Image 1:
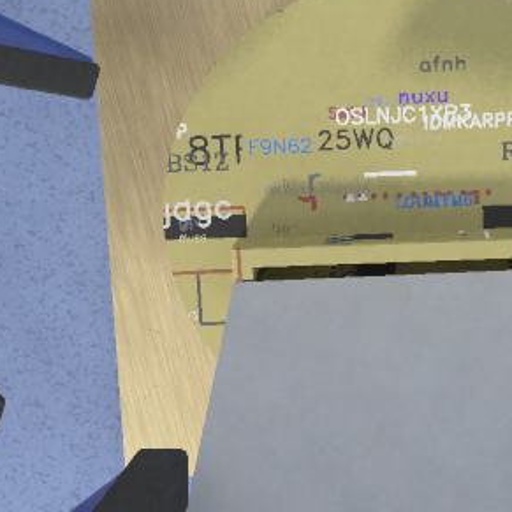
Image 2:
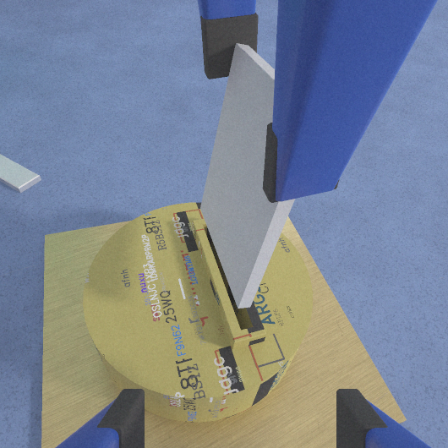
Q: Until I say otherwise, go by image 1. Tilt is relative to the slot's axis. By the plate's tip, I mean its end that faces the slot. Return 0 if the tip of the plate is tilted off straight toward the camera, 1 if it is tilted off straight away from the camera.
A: 0

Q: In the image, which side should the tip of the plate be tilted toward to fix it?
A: Right

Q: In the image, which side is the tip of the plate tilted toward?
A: Left

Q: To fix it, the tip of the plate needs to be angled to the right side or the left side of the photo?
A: It needs to be angled to the right side.

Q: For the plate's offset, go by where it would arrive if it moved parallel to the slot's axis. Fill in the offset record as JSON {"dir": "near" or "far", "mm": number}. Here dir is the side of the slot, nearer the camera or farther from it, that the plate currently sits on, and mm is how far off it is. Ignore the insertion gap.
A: {"dir": "near", "mm": 2.6}

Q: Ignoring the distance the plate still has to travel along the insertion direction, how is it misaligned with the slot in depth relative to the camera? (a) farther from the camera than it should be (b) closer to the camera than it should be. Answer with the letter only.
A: b

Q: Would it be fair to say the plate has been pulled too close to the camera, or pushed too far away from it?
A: pulled

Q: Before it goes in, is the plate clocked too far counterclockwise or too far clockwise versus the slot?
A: clockwise

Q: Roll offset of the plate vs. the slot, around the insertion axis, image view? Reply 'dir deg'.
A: cw 2
